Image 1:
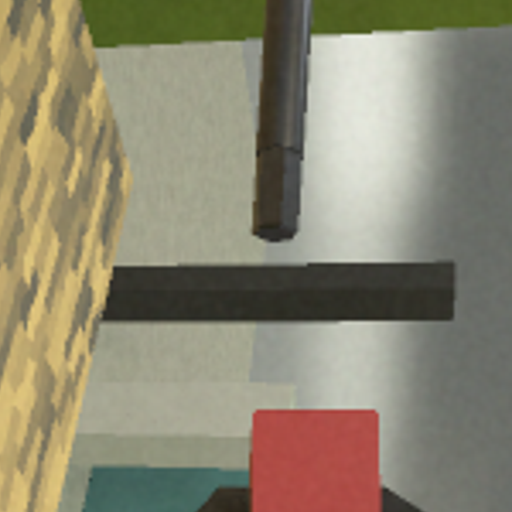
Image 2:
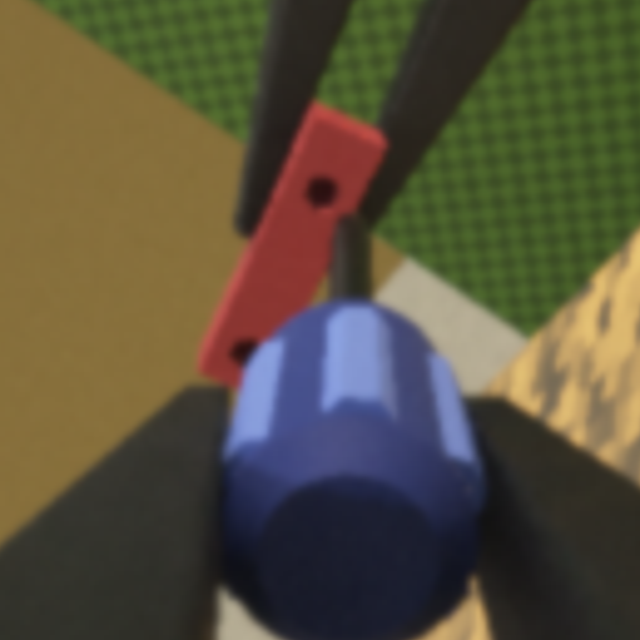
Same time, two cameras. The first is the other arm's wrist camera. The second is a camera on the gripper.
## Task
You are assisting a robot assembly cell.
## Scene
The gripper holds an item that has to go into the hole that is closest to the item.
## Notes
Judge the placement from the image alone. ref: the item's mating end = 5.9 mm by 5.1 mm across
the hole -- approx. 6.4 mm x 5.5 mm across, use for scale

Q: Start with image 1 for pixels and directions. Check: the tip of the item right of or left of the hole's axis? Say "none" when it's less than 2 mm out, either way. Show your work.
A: Tip at (274, 234), hole at (306, 428)
Gap along the axis ≈ 23.6 mm
Pushed straight in, it lands at (275, 427)
Its miss has a component of 30.7 px left
Scale that way ≈ 8.56 px/mm
Offset = 30.7 / 8.56 = 3.6 mm
Answer: left
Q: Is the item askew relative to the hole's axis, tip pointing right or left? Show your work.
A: Tip at (274, 234)
20 mm back along its center line: (284, 80)
If it were straight, that would be at (273, 81)
The difference has a component of 10.7 px right
At about 8.09 px/mm, that's 10.7 / 8.09 = 1.3 mm
Its back end leans asin(1.3 / 20) = 4° that way, so its tip points left
Answer: left
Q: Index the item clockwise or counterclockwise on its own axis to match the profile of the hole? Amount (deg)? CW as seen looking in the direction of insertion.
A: Can't tell exactly from this view: probably between 35 deg clockwise and 2 deg clockwise. A closer look or another angle would help.
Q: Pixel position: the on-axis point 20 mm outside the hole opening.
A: (304, 265)
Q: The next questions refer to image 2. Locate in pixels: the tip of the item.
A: (351, 228)
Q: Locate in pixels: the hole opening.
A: (322, 193)
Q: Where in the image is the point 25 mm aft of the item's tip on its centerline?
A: (350, 262)
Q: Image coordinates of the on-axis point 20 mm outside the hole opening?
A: (326, 218)
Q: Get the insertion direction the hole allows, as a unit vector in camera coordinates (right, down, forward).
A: [0.02, -0.35, 0.94]
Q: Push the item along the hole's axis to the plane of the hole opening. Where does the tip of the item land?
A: (343, 198)
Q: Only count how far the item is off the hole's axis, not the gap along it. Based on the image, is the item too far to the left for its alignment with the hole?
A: No
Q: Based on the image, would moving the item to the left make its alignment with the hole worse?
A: No
